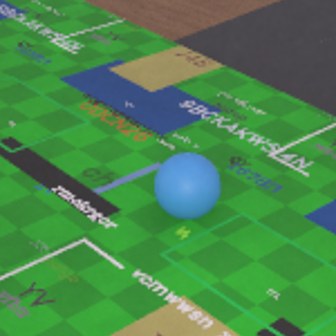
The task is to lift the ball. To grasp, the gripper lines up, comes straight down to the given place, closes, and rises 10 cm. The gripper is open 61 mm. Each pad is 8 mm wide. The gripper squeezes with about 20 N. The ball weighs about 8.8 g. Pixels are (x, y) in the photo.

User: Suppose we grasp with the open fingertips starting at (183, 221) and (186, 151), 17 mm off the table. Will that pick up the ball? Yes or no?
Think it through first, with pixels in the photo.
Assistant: Way in: clear.
The fingers overlap it by 13 mm from their tips.
Width at the pads: 29 mm
Once gripped, the pads press on it about 10° from head-on.
Weight: about 8.8 g
Center of mass: (187, 186), 1 mm horizontally from the middle of where it's gripped
The pads can hold that.
Answer: Yes
